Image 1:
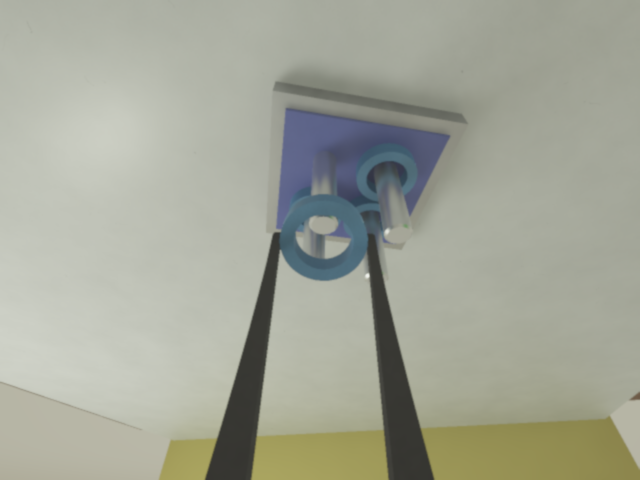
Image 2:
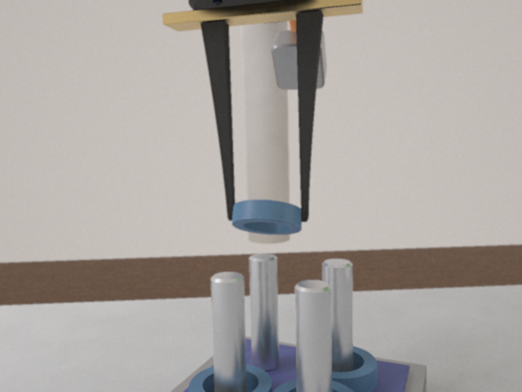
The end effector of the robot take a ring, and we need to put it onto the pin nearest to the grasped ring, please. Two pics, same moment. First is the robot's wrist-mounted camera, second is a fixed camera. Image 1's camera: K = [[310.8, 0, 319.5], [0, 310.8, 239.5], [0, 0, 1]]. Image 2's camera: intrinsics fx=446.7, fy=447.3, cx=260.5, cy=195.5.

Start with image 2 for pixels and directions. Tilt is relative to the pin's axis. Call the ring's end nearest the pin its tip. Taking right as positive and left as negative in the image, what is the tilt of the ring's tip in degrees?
-6°

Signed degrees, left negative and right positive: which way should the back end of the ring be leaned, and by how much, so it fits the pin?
-6°

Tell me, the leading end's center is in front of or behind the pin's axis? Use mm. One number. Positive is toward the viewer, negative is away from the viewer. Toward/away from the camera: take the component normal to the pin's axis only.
-8.1

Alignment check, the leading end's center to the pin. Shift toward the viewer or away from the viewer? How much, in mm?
8.1 mm toward

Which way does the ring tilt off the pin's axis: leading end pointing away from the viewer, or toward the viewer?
Toward

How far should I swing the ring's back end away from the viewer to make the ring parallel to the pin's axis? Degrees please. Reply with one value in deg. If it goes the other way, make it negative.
-22
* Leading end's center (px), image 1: [323, 233]
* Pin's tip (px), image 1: [323, 225]
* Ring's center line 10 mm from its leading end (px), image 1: [323, 242]
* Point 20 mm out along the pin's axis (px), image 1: [322, 254]
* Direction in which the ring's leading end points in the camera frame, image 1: [0.01, -0.41, 0.91]
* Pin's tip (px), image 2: [262, 255]
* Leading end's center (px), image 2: [266, 227]
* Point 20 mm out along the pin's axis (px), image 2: [262, 219]
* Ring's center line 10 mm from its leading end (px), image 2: [267, 210]
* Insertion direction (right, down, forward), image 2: [0.02, 1.00, 0.10]
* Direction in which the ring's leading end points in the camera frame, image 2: [-0.08, 0.96, -0.28]
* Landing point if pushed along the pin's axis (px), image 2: [267, 252]
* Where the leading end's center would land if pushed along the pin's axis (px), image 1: [324, 213]
